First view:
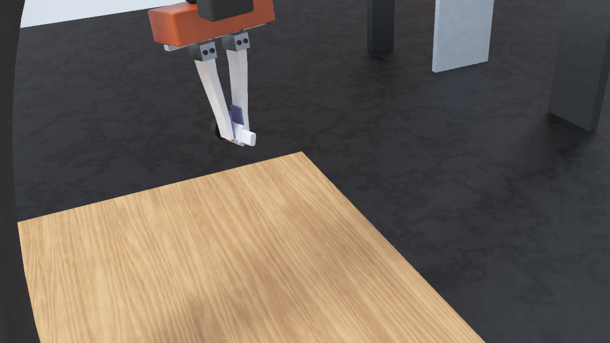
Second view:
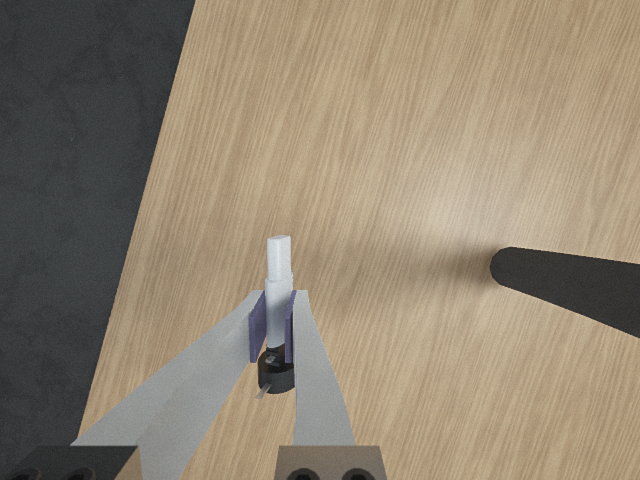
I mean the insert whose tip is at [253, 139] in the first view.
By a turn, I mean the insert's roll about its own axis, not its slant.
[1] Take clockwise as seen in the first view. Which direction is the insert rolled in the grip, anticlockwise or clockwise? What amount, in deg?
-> 17° clockwise
